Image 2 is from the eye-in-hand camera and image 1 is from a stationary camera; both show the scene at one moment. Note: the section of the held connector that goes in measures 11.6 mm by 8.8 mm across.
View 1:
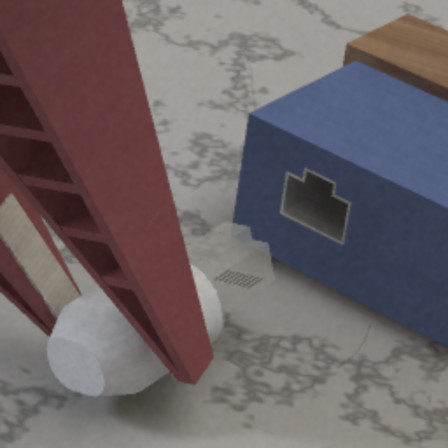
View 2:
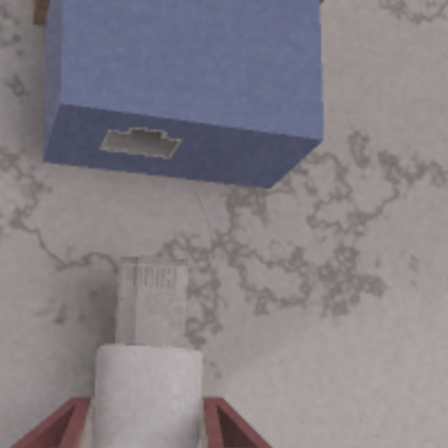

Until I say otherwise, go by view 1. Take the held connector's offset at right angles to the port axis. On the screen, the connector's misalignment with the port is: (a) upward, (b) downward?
(b) downward

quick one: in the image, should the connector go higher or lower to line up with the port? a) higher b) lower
a

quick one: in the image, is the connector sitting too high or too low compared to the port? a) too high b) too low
b

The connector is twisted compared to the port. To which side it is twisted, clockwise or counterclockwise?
Counterclockwise

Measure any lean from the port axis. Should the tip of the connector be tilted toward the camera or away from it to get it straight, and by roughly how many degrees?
Away from the camera, 6°

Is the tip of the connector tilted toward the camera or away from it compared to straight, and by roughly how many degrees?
Toward the camera, 6°

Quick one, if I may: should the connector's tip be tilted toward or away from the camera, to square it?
Away

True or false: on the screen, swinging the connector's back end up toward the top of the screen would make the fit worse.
False

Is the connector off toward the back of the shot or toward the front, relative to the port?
Toward the front
